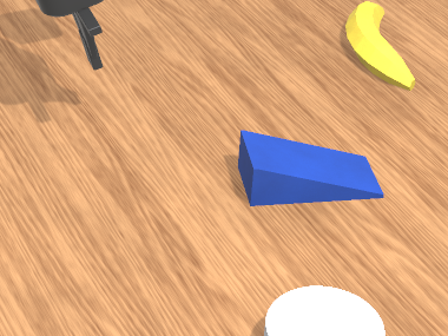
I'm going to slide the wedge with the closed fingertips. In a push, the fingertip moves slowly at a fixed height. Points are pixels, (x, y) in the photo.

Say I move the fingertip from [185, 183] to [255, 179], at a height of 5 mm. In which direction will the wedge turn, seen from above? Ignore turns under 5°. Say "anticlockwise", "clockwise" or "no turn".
no turn
